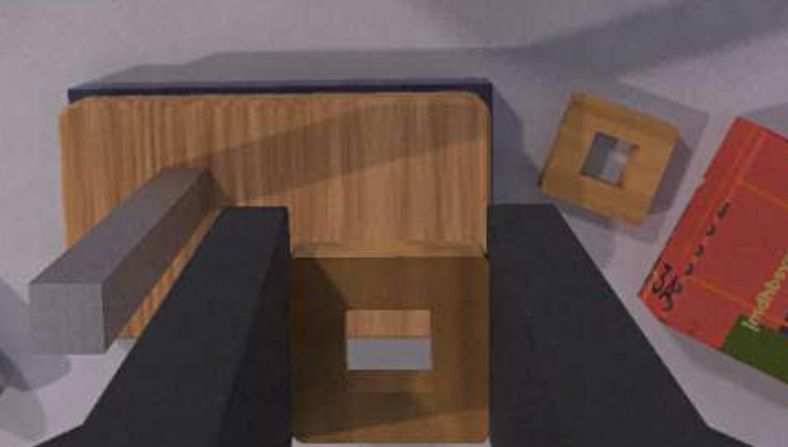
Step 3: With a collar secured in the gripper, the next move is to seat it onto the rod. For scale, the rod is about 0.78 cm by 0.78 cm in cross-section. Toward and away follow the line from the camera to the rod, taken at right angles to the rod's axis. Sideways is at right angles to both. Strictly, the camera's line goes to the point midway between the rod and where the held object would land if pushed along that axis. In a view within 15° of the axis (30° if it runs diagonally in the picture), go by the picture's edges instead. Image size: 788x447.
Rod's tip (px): (66, 319)
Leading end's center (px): (388, 330)
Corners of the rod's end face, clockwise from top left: (28, 283), (101, 283), (104, 354), (32, 354)
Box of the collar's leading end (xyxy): [292, 239, 483, 417]
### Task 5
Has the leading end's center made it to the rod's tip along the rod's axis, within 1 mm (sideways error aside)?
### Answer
Yes
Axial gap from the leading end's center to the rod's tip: 0.5 mm
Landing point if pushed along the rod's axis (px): (388, 328)
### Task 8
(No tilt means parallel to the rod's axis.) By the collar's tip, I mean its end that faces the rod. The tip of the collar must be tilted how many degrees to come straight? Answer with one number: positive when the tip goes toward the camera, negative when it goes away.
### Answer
-2°
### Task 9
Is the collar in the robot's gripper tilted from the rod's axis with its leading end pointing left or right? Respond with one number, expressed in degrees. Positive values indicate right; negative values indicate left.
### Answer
-1
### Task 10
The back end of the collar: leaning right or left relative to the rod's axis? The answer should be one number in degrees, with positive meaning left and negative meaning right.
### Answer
-1
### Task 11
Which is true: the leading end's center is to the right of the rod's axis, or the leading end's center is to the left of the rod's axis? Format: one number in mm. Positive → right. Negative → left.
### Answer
31.1
